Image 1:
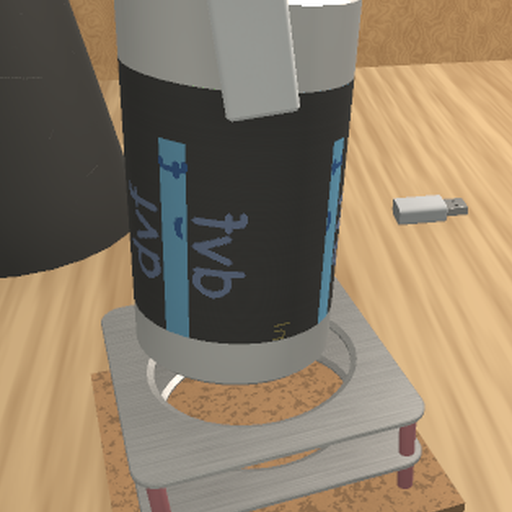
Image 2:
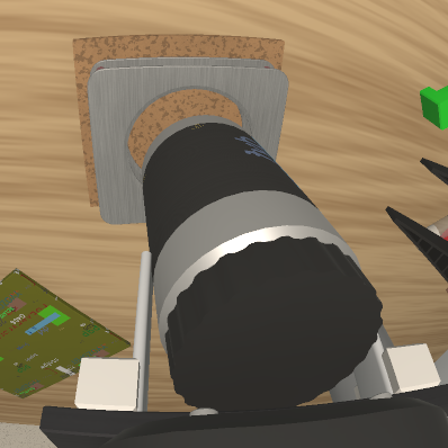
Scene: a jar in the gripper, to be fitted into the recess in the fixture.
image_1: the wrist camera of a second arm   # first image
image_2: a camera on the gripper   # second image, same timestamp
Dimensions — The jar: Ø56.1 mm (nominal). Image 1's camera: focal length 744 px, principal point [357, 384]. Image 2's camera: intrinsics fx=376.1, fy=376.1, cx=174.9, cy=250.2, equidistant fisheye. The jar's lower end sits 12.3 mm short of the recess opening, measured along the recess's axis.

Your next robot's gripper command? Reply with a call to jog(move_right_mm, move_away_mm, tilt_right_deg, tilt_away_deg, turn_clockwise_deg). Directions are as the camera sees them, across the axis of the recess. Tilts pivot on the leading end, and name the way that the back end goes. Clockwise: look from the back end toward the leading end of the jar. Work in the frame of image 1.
jog(4.9, 4.0, -7, -2, 0)
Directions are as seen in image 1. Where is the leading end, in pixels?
[234, 335]
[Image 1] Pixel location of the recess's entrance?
[253, 359]
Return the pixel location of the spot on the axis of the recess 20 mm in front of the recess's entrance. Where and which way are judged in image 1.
[247, 304]
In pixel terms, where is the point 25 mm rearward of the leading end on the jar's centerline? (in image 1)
[235, 258]
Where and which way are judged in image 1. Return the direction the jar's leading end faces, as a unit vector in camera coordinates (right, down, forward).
[-0.11, 0.82, 0.56]
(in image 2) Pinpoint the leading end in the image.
[202, 172]
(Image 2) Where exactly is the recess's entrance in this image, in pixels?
[191, 150]
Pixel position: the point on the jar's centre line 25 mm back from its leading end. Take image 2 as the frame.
[213, 196]
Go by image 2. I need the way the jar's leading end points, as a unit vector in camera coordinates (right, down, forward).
[-0.12, -0.57, 0.81]
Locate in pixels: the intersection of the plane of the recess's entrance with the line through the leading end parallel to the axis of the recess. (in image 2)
[197, 159]
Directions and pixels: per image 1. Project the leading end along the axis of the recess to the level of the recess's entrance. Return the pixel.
[238, 368]
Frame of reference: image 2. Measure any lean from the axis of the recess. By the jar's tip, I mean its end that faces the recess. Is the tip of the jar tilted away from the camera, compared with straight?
Yes
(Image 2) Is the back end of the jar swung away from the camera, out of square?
No
